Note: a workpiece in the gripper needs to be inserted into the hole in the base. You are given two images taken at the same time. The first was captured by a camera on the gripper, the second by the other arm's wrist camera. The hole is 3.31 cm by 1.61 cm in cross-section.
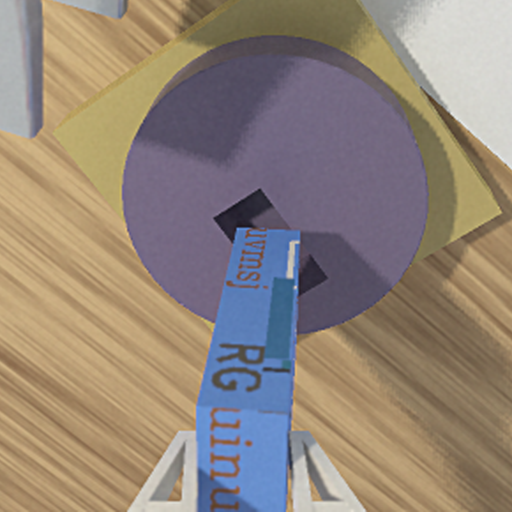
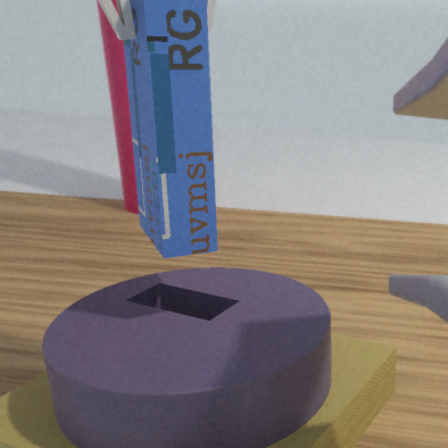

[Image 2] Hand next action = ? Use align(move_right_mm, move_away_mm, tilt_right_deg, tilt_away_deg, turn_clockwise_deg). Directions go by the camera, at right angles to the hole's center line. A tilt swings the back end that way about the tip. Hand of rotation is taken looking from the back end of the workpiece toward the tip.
align(-0.2, -0.1, -2, 0, -36)

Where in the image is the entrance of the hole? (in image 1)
(271, 248)

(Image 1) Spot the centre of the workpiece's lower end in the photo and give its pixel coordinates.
(267, 287)

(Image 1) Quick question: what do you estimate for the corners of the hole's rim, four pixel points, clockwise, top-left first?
(212, 218), (260, 188), (328, 278), (281, 306)

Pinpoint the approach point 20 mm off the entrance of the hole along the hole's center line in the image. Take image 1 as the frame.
(268, 284)

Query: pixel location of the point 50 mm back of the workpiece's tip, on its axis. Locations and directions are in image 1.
(250, 412)

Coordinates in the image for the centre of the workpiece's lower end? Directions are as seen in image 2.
(177, 237)

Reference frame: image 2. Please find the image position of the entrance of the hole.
(182, 300)

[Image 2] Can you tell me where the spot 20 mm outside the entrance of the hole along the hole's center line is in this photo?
(177, 242)

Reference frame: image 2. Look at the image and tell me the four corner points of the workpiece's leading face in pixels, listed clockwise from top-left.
(140, 225), (188, 220), (217, 251), (163, 258)

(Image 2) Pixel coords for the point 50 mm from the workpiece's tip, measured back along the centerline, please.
(165, 69)

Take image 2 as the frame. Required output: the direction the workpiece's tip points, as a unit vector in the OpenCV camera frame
[-0.04, 0.93, 0.36]

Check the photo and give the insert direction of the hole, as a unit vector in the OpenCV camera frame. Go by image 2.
[-0.01, 0.93, 0.37]

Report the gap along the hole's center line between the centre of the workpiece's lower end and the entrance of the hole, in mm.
21.3 mm

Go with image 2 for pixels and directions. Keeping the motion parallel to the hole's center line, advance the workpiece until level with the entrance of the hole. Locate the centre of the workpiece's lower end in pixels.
(183, 300)

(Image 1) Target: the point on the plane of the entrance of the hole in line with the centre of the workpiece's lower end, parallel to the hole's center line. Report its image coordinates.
(270, 248)
